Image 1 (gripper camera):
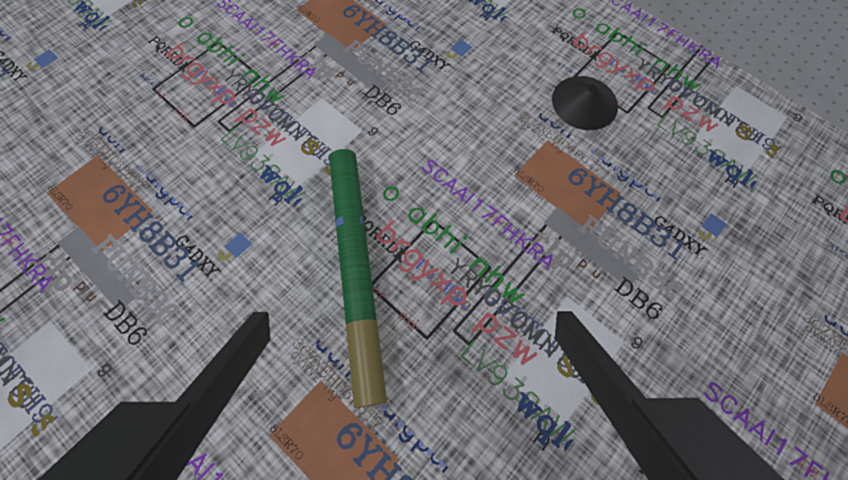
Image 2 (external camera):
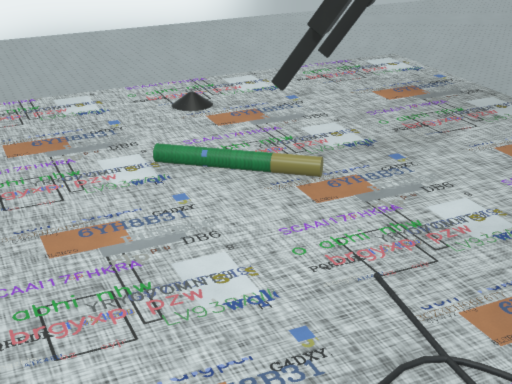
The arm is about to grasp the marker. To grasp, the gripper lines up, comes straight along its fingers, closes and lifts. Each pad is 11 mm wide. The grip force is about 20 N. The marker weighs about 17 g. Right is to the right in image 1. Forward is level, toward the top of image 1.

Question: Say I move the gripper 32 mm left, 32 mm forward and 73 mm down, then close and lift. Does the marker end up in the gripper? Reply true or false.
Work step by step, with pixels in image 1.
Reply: Open fingertips: (257, 290) and (448, 290)
Their height above the table: 7 mm
Way in: clear.
The fingers overlap it by 14 mm from their tips.
Width at the pads: 16 mm
Once gripped, the pads press on it about 10° from head-on.
Weight: about 17 g
Center of mass: (355, 268)
The pads can hold that.
Answer: true

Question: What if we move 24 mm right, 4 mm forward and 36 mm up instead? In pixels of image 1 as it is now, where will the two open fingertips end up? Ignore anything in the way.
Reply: (321, 287) and (673, 287)

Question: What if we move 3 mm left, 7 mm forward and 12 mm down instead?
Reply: (275, 313) and (537, 312)

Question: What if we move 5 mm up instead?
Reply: (266, 321) and (558, 320)

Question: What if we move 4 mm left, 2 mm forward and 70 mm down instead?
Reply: (304, 346) and (506, 345)

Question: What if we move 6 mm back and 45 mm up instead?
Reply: (216, 317) and (606, 316)

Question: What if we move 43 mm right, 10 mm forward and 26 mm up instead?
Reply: (389, 278) and (709, 278)

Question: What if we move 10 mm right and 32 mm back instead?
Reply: (289, 422) and (594, 420)
